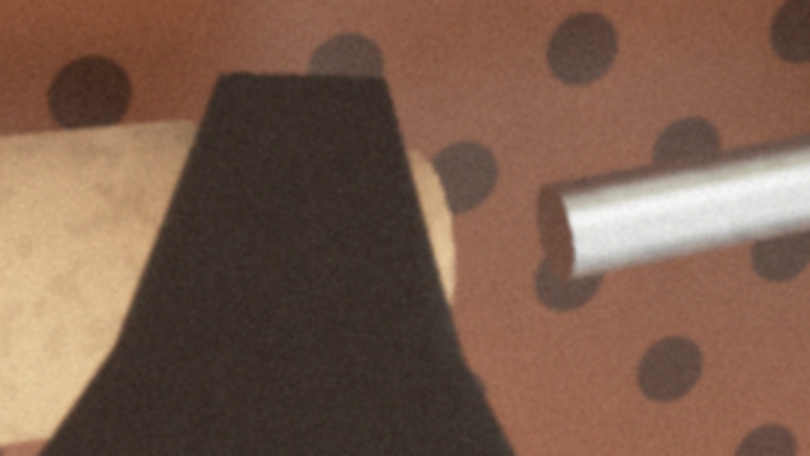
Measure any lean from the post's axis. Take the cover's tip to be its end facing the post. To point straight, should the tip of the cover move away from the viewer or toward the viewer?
toward
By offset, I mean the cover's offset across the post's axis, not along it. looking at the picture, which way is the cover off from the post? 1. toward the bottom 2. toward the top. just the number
2
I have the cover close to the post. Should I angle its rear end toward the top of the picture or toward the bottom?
Bottom
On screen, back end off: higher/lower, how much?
Higher, 4°
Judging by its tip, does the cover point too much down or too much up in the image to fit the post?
down
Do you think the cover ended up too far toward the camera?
Yes
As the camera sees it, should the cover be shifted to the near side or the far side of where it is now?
the far side
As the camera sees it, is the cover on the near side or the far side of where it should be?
the near side
